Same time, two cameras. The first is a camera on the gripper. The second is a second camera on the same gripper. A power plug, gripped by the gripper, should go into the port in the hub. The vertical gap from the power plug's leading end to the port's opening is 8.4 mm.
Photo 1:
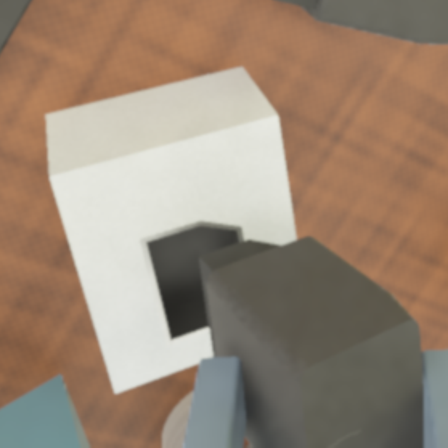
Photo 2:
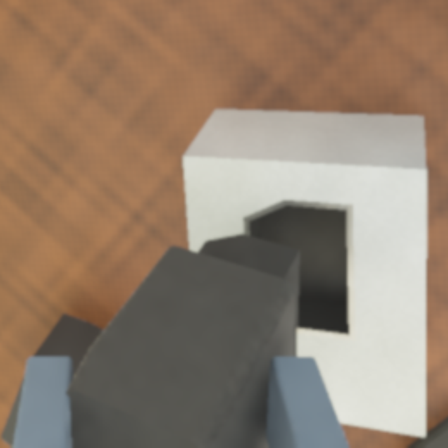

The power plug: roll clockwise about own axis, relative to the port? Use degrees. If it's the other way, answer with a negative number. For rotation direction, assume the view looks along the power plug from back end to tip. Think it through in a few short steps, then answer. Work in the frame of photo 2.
Across its tip, its midline runs from (207, 278) to (298, 307)
Matched to the port, that would run from (207, 281) to (298, 304)
So it's rolled about 5° clockwise
Answer: 5
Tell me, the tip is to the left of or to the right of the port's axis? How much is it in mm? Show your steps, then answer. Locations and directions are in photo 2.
Tip at (251, 292), port at (298, 268)
Gap along the axis ≈ 8.4 mm
Pushed straight in, it lands at (261, 263)
Its miss has a component of 37.0 px to the left
Scale that way ≈ 6.68 px/mm
Offset = 37.0 / 6.68 = 5.5 mm
Answer: Left, 5.5 mm
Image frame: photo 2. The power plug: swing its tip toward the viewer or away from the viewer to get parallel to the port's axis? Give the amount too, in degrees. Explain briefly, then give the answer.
Tip at (251, 292)
20 mm back along its center line: (194, 389)
If it were straight, that would be at (222, 378)
The difference has a component of 24.3 px away from the viewer
At about 6.52 px/mm, that's 24.3 / 6.52 = 3.7 mm
Its back end leans asin(3.7 / 20) = 11° that way, so its tip points toward the viewer
Answer: Away, 11 degrees
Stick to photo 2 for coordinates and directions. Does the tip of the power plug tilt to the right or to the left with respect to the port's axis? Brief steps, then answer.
Tip at (251, 292)
20 mm back along its center line: (194, 389)
If it were straight, that would be at (222, 378)
The difference has a component of 24.8 px to the left
At about 8.2 px/mm, that's 24.8 / 8.2 = 3.0 mm
Its back end leans asin(3.0 / 20) = 9° that way, so its tip points to the right
Answer: Right
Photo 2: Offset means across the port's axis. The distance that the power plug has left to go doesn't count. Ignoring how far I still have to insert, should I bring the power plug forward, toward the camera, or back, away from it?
I should bring it forward.
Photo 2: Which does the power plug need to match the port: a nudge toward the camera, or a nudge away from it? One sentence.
It needs a nudge toward the camera.
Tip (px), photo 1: (247, 298)
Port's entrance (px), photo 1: (201, 278)
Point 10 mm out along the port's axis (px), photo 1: (215, 316)
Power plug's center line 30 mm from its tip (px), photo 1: (345, 398)
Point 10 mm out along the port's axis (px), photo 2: (289, 304)
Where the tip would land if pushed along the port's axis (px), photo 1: (234, 268)
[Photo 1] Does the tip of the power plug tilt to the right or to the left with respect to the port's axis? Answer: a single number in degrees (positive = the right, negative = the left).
-12
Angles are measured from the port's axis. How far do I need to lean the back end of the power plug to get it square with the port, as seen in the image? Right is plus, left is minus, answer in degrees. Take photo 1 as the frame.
-12°
